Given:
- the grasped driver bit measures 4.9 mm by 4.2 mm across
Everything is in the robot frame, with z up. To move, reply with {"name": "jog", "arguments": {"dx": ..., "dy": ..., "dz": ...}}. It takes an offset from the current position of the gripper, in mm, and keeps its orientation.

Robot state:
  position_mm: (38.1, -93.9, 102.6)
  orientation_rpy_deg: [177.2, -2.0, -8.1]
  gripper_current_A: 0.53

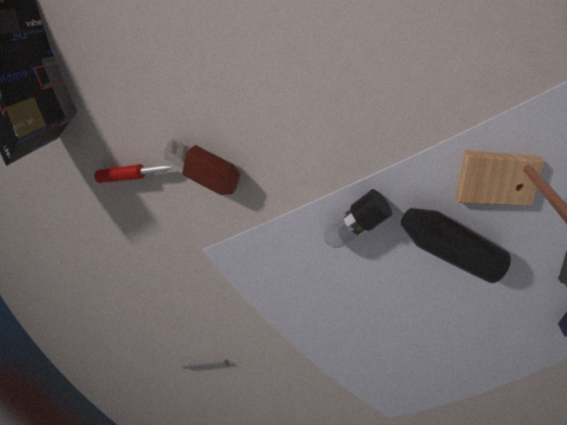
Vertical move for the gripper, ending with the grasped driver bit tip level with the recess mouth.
{"name": "jog", "arguments": {"dx": 0.0, "dy": 0.0, "dz": -22.1}}

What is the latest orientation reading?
[177.2, -2.0, -8.1]
